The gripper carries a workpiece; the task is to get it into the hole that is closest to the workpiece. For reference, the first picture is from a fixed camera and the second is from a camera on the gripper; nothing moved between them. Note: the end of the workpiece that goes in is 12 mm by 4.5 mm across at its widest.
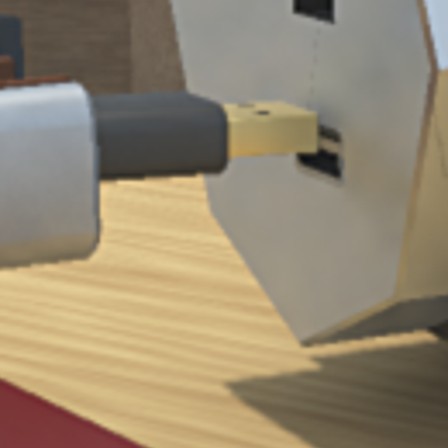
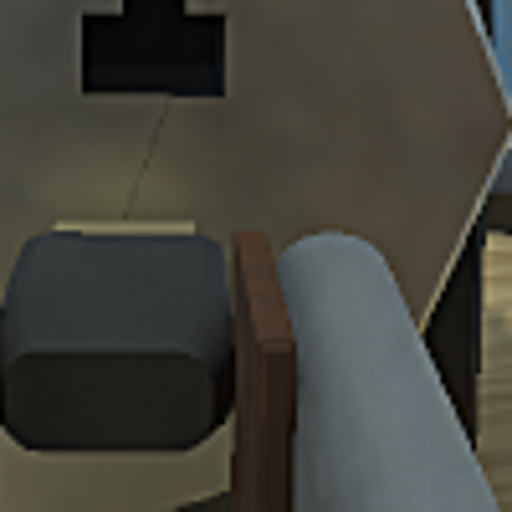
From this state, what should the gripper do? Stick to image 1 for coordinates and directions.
Tilt the workpiece's rear end 3° down in the image, pivoting on its leading end. Move the workpiece 3.2 mm down in the image and 1.5 mm toward the camera. Then slide it straight in.
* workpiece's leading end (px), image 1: (299, 126)
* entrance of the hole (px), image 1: (318, 151)
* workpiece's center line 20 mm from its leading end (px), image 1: (141, 135)
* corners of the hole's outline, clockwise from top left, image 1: (296, 123), (339, 139), (341, 180), (297, 163)
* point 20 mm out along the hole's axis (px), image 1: (161, 169)
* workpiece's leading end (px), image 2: (125, 248)
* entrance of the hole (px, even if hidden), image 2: (149, 277)
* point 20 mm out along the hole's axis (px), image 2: (154, 348)
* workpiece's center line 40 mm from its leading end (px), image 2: (110, 382)
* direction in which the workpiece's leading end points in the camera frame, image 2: [0.03, -0.11, 0.99]
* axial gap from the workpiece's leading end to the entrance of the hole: 1.3 mm
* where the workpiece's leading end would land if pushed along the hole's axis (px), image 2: (125, 244)
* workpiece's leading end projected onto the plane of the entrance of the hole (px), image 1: (310, 125)
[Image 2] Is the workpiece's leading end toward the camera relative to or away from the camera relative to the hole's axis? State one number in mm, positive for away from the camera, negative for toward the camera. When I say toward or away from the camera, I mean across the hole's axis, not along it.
-3.0
